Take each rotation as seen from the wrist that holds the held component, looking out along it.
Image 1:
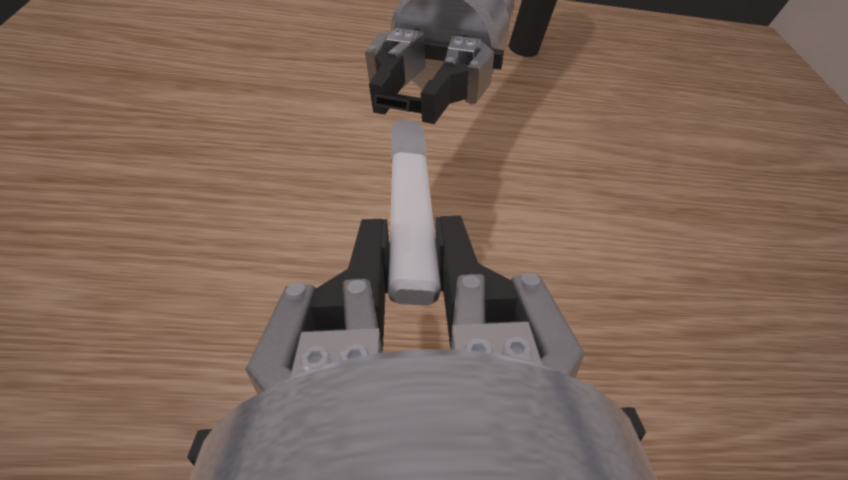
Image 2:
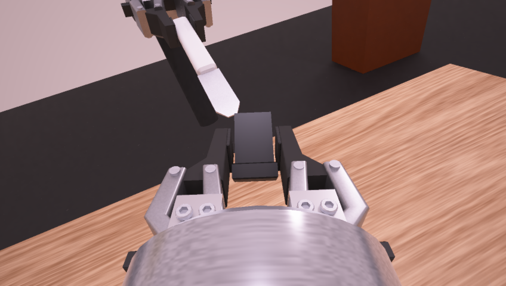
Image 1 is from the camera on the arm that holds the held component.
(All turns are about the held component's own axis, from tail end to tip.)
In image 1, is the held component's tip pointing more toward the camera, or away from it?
Away
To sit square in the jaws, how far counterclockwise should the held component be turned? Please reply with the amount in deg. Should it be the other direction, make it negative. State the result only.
8
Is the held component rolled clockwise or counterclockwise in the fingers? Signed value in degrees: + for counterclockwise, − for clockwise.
-8
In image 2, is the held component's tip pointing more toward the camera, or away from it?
Toward
